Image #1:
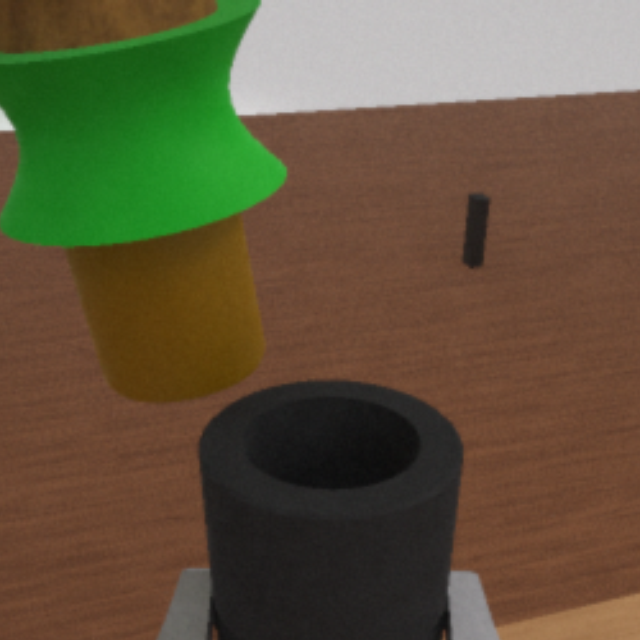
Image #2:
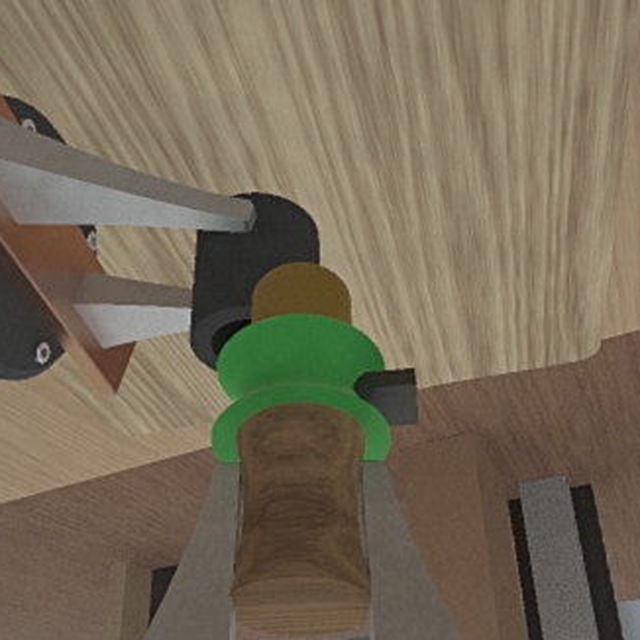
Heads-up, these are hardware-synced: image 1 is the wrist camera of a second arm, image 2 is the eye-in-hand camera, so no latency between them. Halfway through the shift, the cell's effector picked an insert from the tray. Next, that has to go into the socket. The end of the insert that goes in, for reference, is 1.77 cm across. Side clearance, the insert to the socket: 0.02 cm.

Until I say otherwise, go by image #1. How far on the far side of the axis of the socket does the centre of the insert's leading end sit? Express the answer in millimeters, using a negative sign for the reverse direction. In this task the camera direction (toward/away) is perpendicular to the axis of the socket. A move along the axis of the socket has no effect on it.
13
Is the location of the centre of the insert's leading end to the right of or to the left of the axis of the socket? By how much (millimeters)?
Left, 15 mm
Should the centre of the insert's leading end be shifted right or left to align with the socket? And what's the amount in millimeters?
Right, 15 mm
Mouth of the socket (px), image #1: (331, 439)
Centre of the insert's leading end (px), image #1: (186, 365)
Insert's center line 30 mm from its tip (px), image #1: (108, 49)
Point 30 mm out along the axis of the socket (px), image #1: (334, 112)
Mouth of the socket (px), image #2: (256, 346)
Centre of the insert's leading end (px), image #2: (301, 299)
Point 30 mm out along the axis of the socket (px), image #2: (253, 480)
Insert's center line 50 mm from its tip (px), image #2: (300, 547)
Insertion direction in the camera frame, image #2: [-0.02, -0.90, 0.43]
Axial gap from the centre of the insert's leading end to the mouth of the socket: 2 mm
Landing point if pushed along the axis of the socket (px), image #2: (301, 289)
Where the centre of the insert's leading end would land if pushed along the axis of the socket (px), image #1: (188, 383)
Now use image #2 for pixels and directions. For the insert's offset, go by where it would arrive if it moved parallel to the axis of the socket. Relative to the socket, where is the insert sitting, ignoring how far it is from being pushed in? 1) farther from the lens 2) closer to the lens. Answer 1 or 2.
2
